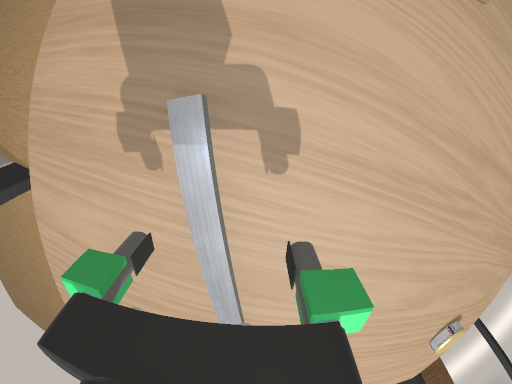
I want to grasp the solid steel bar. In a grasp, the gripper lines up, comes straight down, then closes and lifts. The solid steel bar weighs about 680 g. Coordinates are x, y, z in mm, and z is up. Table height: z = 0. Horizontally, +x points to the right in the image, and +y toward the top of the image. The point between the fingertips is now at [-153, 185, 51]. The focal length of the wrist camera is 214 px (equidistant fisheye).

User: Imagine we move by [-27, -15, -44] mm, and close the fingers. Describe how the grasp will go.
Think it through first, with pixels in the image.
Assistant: Open fingertips: [150, 225] and [241, 232]
Their height above the table: 7 mm
Way in: clear.
The fingers overlap it by 6 mm from their tips.
Width at the pads: 25 mm
Once gripped, the pads press on it about 10° from head-on.
Weight: about 680 g
Center of mass: [219, 275], 45 mm horizontally from the middle of where it's gripped
That's more twist than the pads can resist.
Answer: It swings in the fingers, since they grip too far from its center of mass.

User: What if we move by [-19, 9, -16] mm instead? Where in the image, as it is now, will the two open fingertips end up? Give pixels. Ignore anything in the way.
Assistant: [135, 213] and [250, 220]

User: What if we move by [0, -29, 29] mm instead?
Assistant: [147, 313] and [287, 326]
